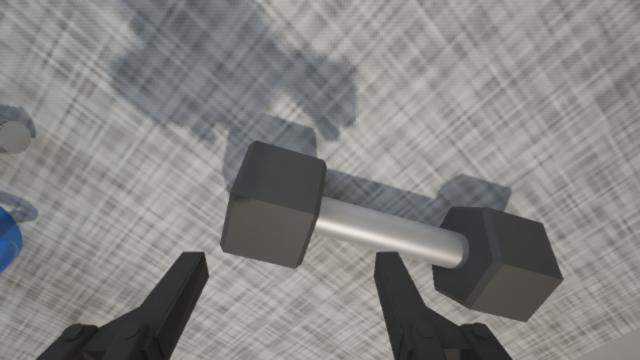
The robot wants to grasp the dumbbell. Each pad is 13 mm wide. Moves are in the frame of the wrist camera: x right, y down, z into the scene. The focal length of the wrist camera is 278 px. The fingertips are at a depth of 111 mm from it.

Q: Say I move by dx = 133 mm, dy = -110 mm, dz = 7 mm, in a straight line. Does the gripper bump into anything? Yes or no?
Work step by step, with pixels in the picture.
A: Path of the gripper's tip: (291, 264) to (606, 0)
Height above the table: 90 mm to 39 mm
Nothing is in the way.
Answer: No

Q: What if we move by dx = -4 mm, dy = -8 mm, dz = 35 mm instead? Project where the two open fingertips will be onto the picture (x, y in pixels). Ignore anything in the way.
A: (227, 229) and (354, 229)

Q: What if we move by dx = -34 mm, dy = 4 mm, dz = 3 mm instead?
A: (126, 271) and (290, 271)

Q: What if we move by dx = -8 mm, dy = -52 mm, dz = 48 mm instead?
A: (227, 147) and (344, 148)
